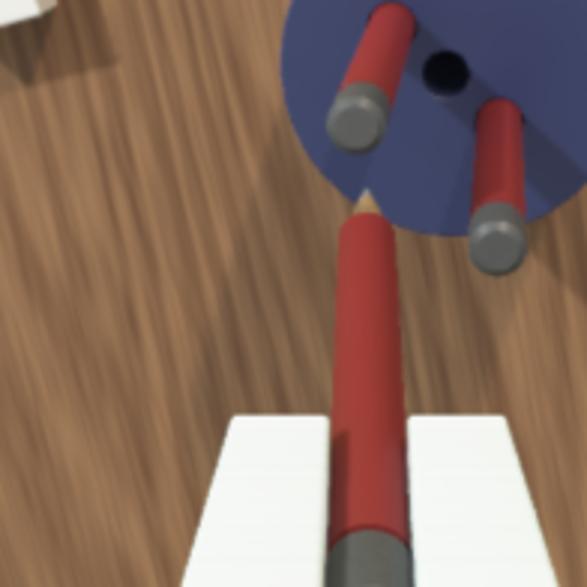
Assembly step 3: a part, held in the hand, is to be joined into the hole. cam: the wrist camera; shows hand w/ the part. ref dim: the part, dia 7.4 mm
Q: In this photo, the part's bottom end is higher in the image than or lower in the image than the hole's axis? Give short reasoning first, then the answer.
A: Leading end at (366,191), hole at (445,74)
Gap along the axis ≈ 44.2 mm
Pushed straight in, it lands at (388,114)
Its miss has a component of 40.8 px toward the bottom of the picture
Scale that way ≈ 5.9 px/mm
Offset = 40.8 / 5.9 = 6.9 mm
=> Lower

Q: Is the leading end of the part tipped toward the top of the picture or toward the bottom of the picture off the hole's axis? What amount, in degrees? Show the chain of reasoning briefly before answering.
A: Leading end at (366,191)
50 mm back along its center line: (367,348)
If it were straight, that would be at (328,324)
The difference has a component of 23.0 px toward the bottom of the picture
At about 8.46 px/mm, that's 23.0 / 8.46 = 2.7 mm
Its rear end leans asin(2.7 / 50) = 3° that way, so its leading end points toward the top of the picture
=> 3° up

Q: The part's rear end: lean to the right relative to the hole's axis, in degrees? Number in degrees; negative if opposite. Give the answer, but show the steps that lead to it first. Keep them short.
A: Leading end at (366,191)
50 mm back along its center line: (367,348)
If it were straight, that would be at (328,324)
The difference has a component of 39.2 px to the right
At about 9.09 px/mm, that's 39.2 / 9.09 = 4.3 mm
Its rear end leans asin(4.3 / 50) = 5° that way, so its leading end points to the left
=> 5

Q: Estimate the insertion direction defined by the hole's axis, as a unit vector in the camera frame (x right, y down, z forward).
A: [0.09, -0.31, 0.95]

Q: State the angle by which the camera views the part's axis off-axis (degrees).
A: 20

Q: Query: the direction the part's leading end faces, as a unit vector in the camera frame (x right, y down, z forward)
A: [0.00, -0.36, 0.93]

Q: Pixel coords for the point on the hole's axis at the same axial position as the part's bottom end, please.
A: (434,145)
